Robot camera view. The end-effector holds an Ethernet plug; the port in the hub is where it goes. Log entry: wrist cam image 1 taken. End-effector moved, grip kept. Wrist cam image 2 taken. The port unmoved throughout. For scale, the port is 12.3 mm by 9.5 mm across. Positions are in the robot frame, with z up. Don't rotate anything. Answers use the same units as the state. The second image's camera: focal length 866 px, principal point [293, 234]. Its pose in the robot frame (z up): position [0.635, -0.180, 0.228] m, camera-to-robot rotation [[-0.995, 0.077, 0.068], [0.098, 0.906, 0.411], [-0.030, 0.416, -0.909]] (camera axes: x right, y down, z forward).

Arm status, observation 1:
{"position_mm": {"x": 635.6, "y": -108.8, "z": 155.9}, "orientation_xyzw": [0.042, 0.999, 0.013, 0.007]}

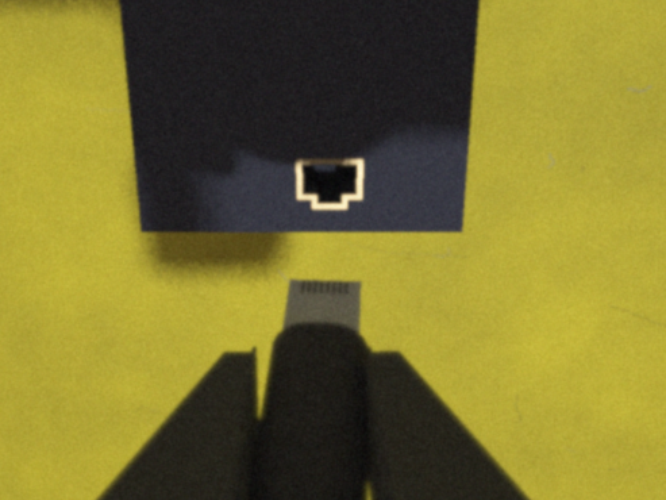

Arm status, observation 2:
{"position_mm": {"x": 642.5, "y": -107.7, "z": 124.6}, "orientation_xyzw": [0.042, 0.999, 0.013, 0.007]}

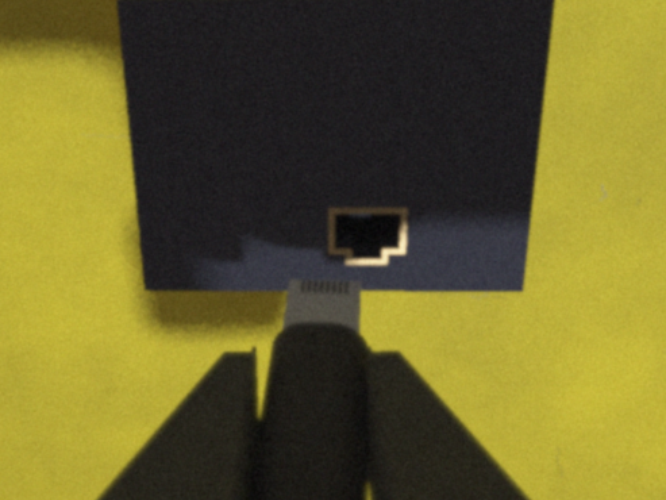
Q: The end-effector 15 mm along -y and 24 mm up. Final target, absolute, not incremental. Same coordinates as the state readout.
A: {"x": 642.5, "y": -122.7, "z": 148.6}

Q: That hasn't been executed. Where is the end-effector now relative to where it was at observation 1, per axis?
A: {"x": 6.9, "y": 1.1, "z": -31.3}
